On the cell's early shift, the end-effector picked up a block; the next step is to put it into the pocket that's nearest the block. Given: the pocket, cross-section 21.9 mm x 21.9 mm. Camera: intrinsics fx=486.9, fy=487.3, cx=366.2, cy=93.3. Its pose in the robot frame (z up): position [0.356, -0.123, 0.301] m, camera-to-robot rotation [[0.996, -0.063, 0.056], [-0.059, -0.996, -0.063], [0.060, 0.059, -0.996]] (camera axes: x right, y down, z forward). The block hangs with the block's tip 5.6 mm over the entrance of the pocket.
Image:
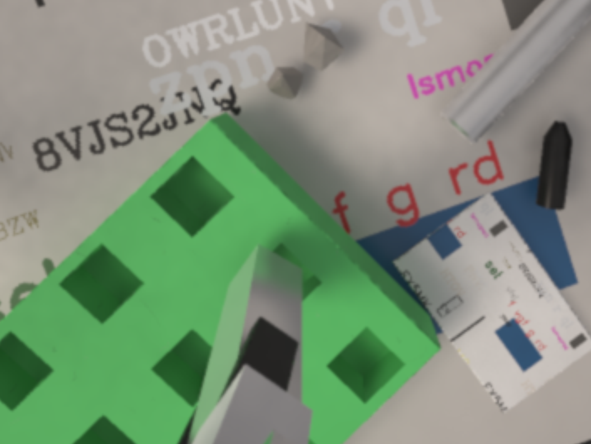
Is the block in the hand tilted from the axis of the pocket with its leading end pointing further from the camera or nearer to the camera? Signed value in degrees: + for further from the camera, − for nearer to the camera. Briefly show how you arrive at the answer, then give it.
Leading end at (265, 275)
20 mm back along its center line: (261, 308)
If it were straight, that would be at (256, 302)
The difference has a component of 5.3 px further from the camera
At about 3.02 px/mm, that's 5.3 / 3.02 = 1.8 mm
Its tail end leans asin(1.8 / 20) = 5° that way, so its leading end points nearer to the camera
=> -5

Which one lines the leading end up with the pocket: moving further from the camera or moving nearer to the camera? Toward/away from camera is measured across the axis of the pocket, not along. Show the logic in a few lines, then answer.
Leading end at (265, 275), pocket at (281, 282)
Gap along the axis ≈ 5.6 mm
Pushed straight in, it lands at (268, 269)
Its miss has a component of 9.9 px nearer to the camera
Scale that way ≈ 2.6 px/mm
Offset = 9.9 / 2.6 = 3.8 mm
=> further

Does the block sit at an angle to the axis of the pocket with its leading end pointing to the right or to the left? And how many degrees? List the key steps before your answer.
Leading end at (265, 275)
20 mm back along its center line: (261, 308)
If it were straight, that would be at (256, 302)
The difference has a component of 6.2 px to the right
At about 3.09 px/mm, that's 6.2 / 3.09 = 2.0 mm
Its tail end leans asin(2.0 / 20) = 6° that way, so its leading end points to the left
=> 6° left

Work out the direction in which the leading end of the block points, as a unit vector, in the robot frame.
[-0.06, 0.12, -0.99]

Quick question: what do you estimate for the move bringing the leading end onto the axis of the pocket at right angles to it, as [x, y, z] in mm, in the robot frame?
[4.4, -5.7, 0.0]

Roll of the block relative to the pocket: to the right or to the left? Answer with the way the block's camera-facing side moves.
left

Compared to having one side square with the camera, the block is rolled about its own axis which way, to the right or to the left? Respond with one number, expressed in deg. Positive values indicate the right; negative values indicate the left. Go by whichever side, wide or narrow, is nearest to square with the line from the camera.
27
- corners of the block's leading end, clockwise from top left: (259, 245), (299, 268), (272, 305), (232, 282)
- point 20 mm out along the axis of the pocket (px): (274, 309)
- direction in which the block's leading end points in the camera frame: [-0.13, -0.17, 0.98]
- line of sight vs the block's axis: 30°
